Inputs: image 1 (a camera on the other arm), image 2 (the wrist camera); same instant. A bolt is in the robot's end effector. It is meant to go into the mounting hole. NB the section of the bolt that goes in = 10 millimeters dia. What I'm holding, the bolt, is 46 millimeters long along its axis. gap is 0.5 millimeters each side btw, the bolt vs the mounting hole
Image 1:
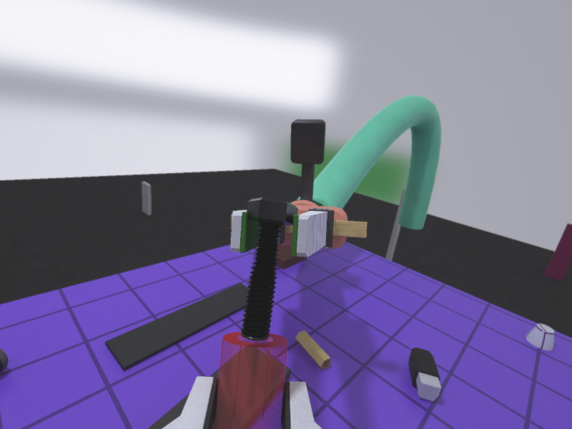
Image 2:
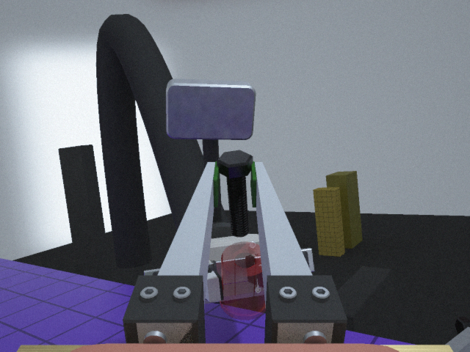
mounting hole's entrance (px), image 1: (255, 338)
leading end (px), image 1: (254, 336)
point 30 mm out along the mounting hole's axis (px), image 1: (262, 260)
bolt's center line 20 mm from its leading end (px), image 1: (263, 276)
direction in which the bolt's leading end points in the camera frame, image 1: [-0.13, 0.98, -0.12]
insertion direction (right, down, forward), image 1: [-0.08, 0.98, -0.18]
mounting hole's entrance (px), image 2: (245, 258)
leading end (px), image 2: (240, 232)
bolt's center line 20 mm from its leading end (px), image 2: (237, 201)
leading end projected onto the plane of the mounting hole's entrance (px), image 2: (240, 238)
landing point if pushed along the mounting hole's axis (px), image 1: (253, 349)

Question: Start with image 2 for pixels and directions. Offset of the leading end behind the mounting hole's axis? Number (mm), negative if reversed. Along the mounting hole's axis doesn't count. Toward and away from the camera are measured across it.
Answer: 15.3

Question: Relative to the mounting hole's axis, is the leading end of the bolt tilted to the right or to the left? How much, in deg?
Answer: right, 3.7°

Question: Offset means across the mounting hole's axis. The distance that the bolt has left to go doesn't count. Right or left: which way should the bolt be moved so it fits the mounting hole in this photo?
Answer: right

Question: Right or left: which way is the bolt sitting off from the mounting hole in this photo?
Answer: left

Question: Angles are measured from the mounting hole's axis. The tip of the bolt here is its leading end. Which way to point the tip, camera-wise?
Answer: Away from the camera.

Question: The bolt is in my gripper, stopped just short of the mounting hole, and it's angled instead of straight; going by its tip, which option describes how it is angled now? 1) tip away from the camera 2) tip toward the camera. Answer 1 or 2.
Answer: 2

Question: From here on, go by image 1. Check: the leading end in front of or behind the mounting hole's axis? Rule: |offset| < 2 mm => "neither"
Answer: in front

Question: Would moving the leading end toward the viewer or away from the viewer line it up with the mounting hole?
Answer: away
